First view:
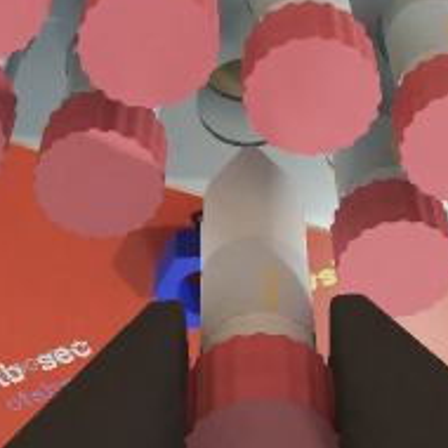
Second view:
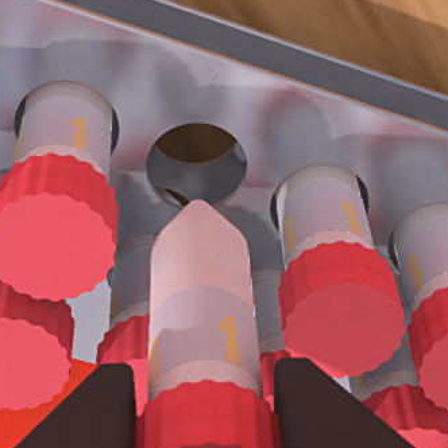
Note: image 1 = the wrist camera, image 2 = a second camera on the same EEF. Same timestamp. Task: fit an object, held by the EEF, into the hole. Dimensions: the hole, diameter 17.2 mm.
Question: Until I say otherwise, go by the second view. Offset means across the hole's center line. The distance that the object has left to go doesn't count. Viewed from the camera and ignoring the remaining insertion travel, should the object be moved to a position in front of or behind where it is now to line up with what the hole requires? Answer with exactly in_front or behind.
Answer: behind
